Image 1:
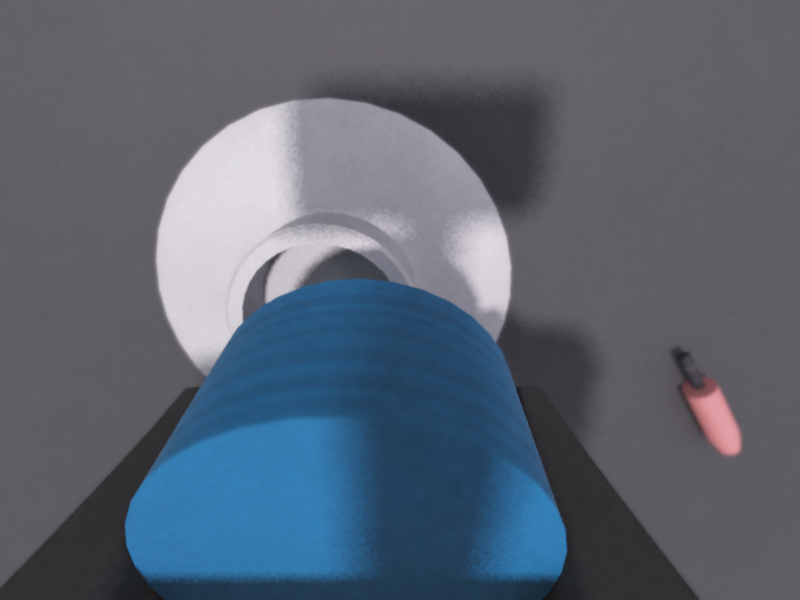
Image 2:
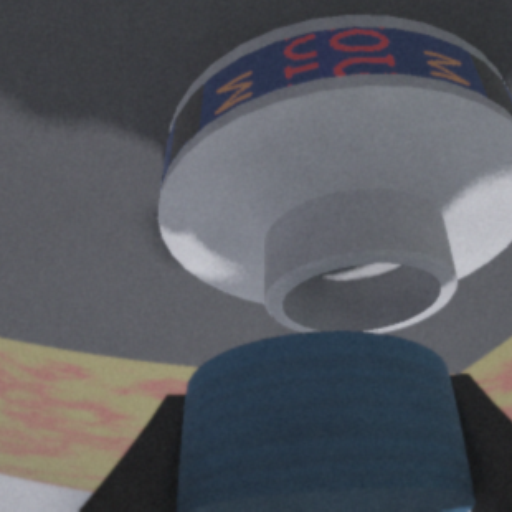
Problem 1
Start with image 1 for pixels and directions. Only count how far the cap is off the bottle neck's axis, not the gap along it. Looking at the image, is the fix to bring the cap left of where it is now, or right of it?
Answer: The fix is to bring it left.
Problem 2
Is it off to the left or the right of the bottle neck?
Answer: right
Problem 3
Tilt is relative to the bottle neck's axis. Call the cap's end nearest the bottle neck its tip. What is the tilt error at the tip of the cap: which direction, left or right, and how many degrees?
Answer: Left, 2.3°
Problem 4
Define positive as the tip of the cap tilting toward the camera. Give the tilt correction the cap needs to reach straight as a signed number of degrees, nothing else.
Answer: -9.5
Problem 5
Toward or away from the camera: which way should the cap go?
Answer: Toward the camera
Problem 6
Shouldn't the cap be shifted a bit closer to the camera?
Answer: Yes
